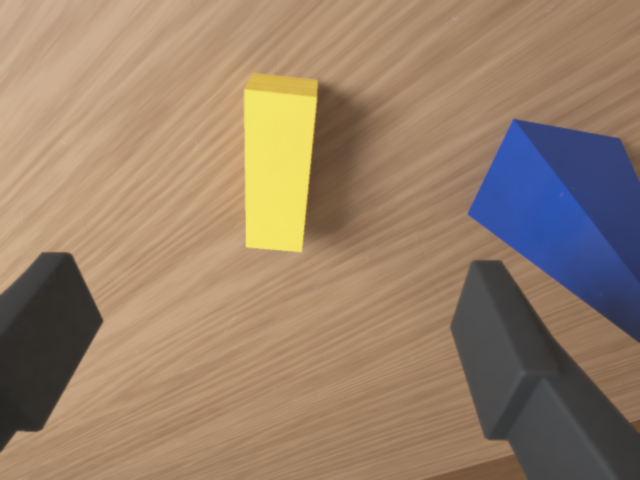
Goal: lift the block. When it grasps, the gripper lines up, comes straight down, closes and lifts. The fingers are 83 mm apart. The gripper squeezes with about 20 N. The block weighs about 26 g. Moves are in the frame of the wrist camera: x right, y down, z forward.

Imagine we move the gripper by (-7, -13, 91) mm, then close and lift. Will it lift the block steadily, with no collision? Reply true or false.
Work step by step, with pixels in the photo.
Open fingertips: (190, 235) and (373, 238)
Their height above the table: 7 mm
Way in: clear.
The fingers overlap it by 12 mm from their tips.
Width at the pads: 23 mm
Once gripped, the pads press on it head-on.
Weight: about 26 g
Center of mass: (279, 169), 31 mm horizontally from the middle of where it's gripped
The pads can hold that.
Answer: true

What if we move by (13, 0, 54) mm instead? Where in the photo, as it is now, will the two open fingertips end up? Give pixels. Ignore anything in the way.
(212, 271) and (443, 275)

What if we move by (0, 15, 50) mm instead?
(172, 315) and (409, 319)

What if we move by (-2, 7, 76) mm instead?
(189, 282) and (389, 286)

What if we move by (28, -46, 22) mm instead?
(235, 115) and (531, 120)
